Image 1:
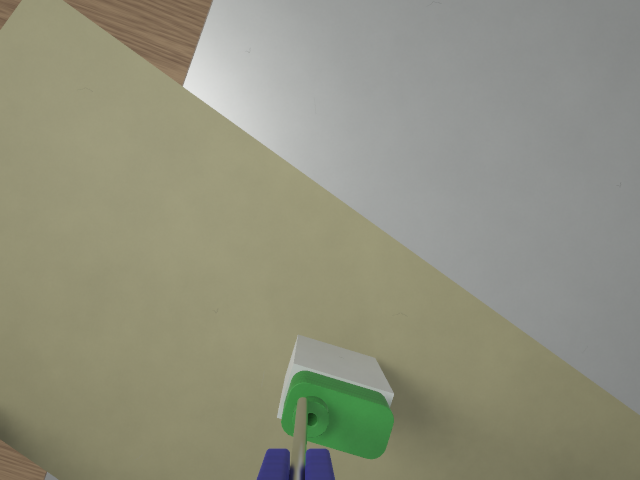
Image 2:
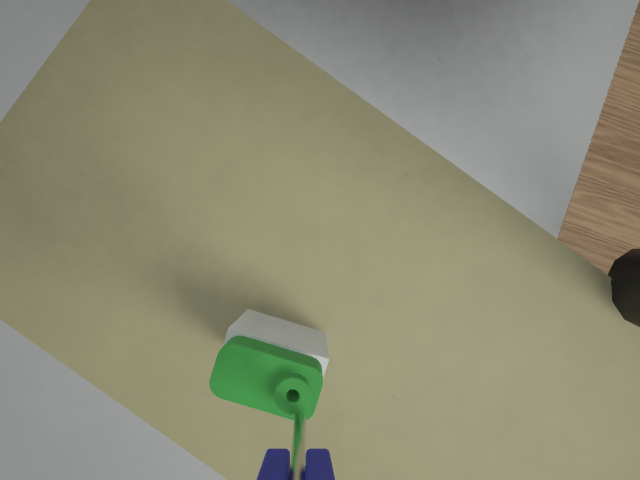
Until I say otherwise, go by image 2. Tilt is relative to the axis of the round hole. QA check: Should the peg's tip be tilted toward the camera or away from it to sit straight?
The tip should be tilted 4° toward the camera.
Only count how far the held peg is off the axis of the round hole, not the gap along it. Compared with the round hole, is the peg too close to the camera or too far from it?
Too far
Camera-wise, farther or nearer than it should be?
Farther
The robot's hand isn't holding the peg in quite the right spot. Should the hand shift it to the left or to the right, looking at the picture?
It should shift it to the left.
